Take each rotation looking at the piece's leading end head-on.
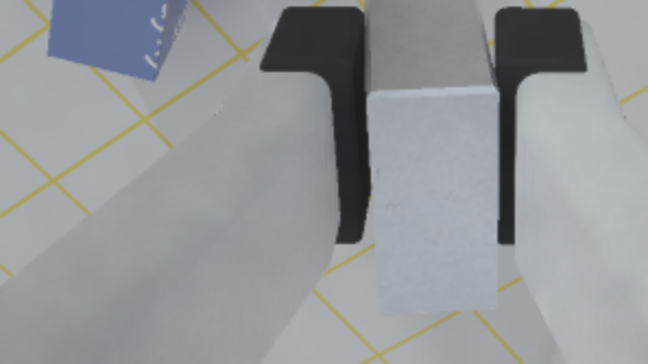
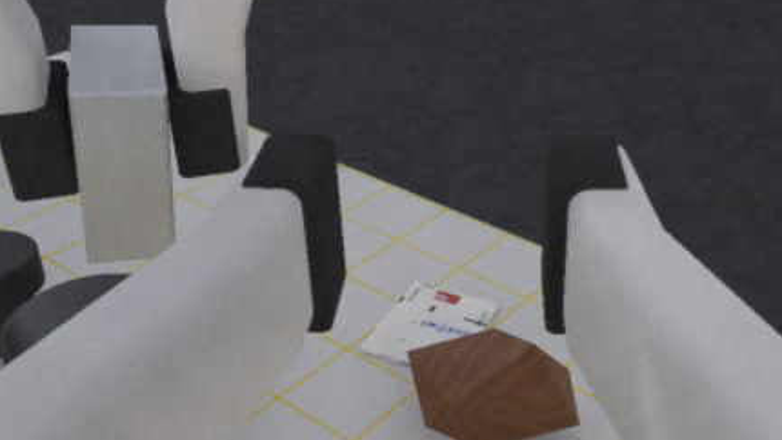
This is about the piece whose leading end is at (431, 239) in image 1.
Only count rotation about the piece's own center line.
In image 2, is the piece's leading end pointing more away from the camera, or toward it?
Toward

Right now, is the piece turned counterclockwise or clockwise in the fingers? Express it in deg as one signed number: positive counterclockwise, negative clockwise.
-6.2
